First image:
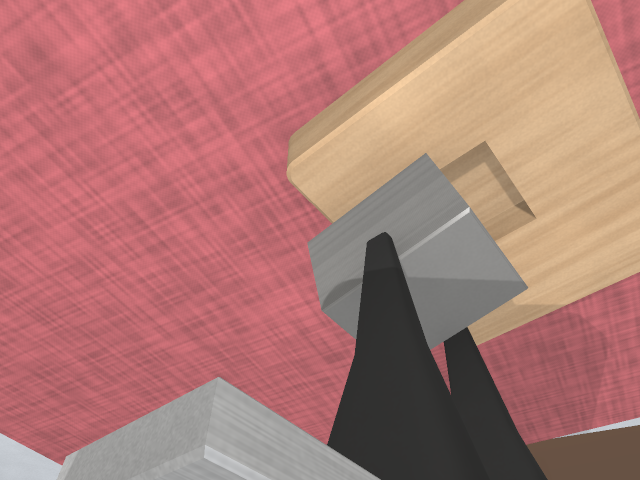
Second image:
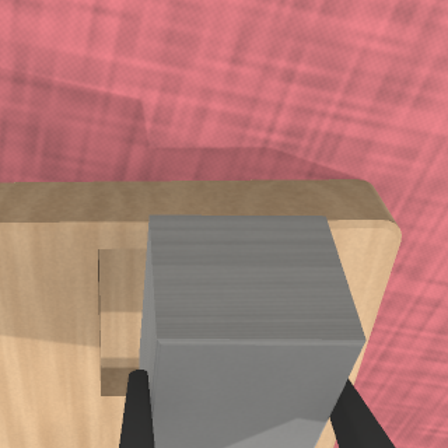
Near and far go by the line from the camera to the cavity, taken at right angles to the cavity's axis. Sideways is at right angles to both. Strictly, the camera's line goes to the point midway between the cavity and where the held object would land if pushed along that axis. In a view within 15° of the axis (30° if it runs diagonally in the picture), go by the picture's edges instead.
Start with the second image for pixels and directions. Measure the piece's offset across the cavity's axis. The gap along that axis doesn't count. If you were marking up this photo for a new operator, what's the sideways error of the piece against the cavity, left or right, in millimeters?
Right, 10.9 mm
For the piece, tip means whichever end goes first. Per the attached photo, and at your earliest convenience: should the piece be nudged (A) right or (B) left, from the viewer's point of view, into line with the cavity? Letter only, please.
B
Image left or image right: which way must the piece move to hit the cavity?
Image left
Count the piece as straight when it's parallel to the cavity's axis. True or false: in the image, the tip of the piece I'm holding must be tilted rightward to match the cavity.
False
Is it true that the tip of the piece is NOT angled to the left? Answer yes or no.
yes
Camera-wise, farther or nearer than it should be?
Nearer
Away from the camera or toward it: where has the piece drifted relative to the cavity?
Toward it
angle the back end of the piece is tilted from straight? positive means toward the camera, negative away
-9°
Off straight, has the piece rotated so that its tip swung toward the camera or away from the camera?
Toward the camera
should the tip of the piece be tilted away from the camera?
yes
